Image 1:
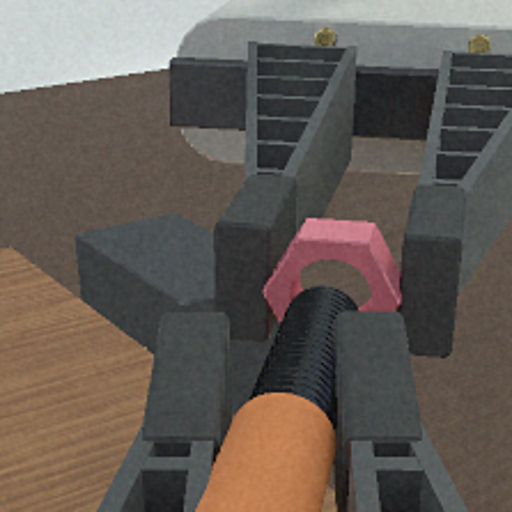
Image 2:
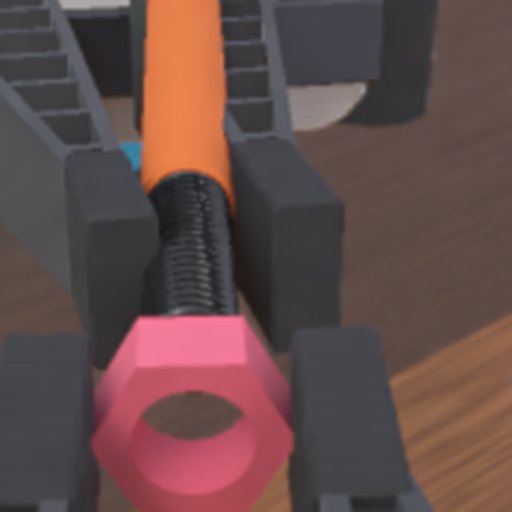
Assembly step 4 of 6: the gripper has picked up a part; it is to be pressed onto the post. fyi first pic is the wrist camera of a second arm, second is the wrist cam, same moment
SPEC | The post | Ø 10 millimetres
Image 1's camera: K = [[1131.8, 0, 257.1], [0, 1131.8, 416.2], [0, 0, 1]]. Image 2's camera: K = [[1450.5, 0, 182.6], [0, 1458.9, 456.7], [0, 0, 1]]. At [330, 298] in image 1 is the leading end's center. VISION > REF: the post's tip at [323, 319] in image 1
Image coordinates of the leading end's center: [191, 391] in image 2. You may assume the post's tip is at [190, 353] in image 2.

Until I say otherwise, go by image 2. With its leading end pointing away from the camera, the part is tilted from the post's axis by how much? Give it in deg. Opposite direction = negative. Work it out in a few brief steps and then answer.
Leading end at [191, 391]
10 mm back along its center line: [193, 453]
If it were straight, that would be at [193, 453]
The difference has a component of 0.1 px closer to the camera
At about 9.48 px/mm, that's 0.1 / 9.48 = 0.0 mm
Its back end leans asin(0.0 / 10) = 0° that way
So: 0
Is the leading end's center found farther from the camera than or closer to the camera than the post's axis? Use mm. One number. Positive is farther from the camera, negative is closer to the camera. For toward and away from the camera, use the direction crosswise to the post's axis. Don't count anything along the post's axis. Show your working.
Image 2: leading end at [191, 391], post at [190, 353]
Image 1: leading end at [330, 298], post at [323, 319]
Let g be the gap along the axis, d the offset away from image 2's camera, and s the offset to the right in image 2
s ≈ 0.0 mm
In image 2 it looks 3.5 mm out along the axis: 0.52 g + 0.86 d = 3.5
In image 1 it looks 3.0 mm out along the axis: 0.4 g - 0.88 d - 0.24 s = 3.0
Solving: g = 7.1 mm, d = -0.2 mm
So: -0.2
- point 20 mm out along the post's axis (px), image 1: [341, 266]
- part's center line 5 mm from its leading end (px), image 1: [335, 284]
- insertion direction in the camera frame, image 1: [-0.18, 0.46, -0.87]
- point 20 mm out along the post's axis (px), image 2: [193, 475]
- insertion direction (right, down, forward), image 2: [-0.01, -0.58, 0.82]
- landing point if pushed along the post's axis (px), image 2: [190, 351]
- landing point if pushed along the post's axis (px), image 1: [323, 318]
